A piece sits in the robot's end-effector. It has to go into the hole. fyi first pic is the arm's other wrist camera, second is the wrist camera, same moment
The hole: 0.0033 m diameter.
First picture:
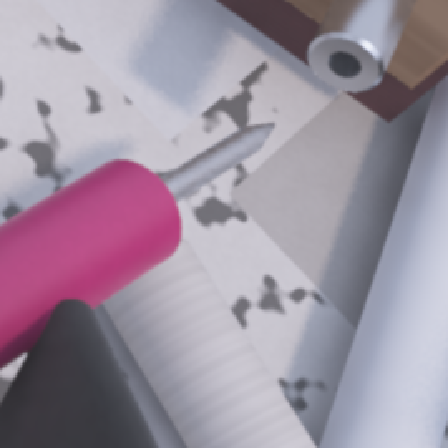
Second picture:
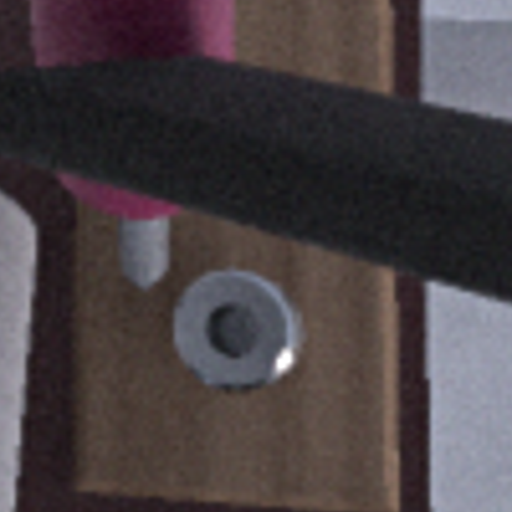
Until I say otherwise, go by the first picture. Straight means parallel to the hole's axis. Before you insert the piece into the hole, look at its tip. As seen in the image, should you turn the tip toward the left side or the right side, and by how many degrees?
The left side, 20 degrees
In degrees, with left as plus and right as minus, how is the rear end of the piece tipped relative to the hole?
+20°
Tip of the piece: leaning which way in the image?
Right
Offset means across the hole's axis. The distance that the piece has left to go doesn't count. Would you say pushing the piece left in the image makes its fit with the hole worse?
Yes
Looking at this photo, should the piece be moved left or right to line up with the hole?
It should be moved right.
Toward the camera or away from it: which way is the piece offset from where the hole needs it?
Away
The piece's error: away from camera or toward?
Away from the camera.
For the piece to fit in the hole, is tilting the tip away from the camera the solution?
No
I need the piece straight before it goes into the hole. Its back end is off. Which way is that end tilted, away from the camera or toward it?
Toward the camera.
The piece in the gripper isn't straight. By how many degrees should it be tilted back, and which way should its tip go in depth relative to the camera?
10°, tip toward the camera
